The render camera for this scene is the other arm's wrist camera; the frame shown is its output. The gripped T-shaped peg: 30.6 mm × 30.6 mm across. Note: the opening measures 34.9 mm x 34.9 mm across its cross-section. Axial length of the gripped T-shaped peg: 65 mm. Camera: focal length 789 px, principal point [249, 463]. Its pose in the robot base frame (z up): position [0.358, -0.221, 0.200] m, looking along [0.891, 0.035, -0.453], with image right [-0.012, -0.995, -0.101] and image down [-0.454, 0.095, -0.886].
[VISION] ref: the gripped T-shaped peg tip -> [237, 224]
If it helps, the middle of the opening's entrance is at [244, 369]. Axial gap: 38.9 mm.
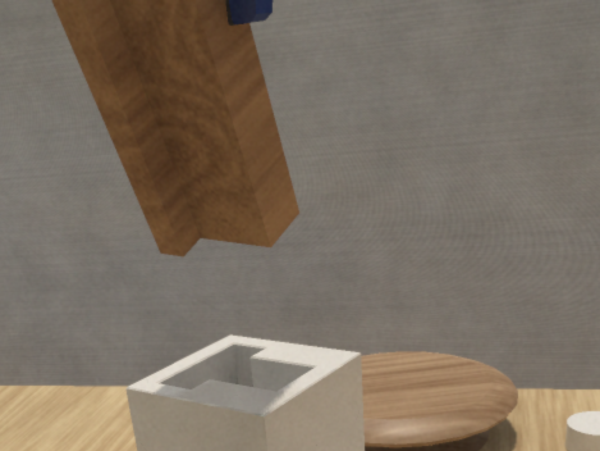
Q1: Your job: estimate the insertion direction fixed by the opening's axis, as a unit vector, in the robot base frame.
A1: [0.00, 0.00, -1.00]
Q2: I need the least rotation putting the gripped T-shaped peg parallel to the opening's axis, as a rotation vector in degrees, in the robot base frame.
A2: [11, 21, 0]
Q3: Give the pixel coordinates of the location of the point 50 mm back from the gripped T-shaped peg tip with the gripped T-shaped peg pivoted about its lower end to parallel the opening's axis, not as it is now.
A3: [214, 6]
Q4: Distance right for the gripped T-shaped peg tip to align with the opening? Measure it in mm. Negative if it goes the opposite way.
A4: -2
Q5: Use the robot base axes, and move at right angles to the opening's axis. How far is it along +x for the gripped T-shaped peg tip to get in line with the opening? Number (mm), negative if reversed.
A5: -4
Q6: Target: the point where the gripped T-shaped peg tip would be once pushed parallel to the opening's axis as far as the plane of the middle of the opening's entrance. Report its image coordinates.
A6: [251, 363]
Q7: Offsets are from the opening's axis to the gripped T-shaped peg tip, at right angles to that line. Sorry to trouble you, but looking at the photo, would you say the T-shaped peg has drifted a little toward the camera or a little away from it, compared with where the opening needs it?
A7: away
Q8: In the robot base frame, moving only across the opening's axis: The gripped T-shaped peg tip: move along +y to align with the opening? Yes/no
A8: Yes
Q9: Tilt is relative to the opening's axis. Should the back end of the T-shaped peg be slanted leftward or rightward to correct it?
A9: It should be slanted rightward.
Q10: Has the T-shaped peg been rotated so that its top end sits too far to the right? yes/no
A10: no
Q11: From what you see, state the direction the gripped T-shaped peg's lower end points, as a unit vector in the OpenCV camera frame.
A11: [0.27, 0.63, 0.73]
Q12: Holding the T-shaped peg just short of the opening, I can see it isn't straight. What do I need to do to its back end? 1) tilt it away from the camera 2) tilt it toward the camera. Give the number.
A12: 1
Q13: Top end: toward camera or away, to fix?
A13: away
